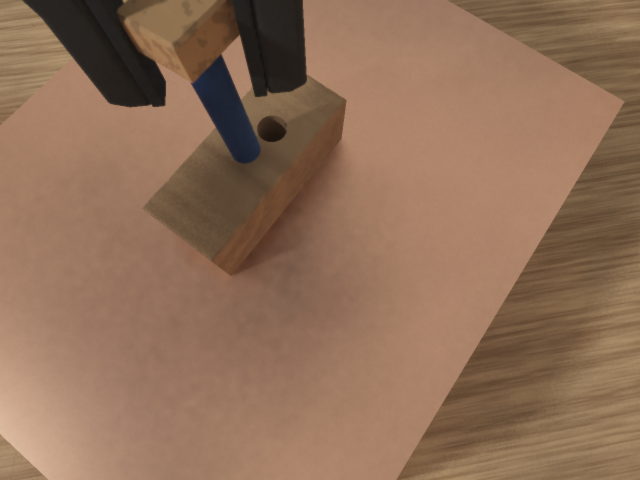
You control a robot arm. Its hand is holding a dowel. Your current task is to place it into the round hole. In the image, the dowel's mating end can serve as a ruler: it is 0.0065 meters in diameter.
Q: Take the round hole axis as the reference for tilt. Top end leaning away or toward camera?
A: away
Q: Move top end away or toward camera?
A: toward
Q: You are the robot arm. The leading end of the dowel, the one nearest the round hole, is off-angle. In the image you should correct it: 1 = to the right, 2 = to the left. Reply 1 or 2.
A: 2
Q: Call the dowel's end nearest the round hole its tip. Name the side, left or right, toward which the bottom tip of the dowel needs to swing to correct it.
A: left
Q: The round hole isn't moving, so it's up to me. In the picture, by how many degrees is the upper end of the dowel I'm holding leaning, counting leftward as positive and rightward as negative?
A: 4°
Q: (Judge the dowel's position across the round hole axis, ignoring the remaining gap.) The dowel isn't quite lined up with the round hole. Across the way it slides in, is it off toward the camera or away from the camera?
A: toward
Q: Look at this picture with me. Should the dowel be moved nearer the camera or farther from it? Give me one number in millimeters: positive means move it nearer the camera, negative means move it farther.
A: -4.5 mm
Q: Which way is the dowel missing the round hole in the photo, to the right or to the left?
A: It's missing it to the left.
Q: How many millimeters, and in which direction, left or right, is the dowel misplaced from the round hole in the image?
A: 6.8 mm, left
